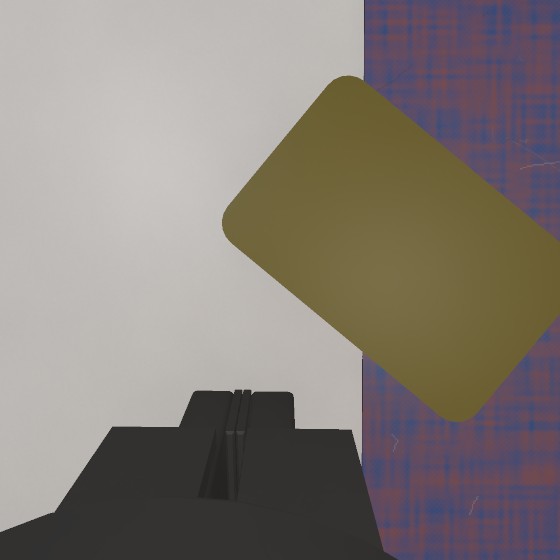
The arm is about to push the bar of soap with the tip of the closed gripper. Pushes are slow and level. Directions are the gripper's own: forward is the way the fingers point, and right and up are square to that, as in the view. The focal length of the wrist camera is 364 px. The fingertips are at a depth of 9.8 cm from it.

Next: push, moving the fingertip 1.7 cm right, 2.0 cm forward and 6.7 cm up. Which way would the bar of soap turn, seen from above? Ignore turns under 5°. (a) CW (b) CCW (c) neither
a
